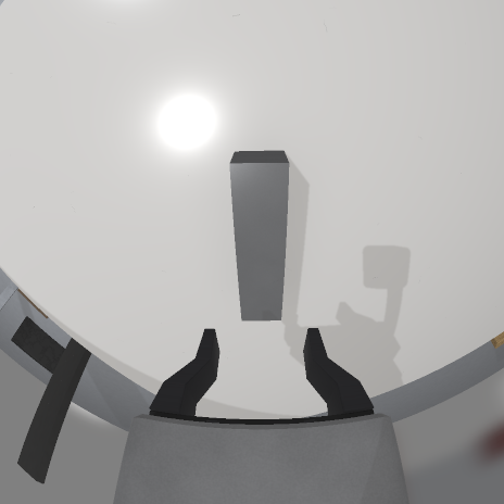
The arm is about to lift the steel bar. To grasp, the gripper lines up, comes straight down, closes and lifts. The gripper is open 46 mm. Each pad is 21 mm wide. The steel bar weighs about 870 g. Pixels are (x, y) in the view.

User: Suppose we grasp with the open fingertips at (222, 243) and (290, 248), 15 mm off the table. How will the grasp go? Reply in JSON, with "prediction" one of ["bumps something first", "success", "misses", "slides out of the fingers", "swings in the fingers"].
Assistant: {"prediction": "success"}
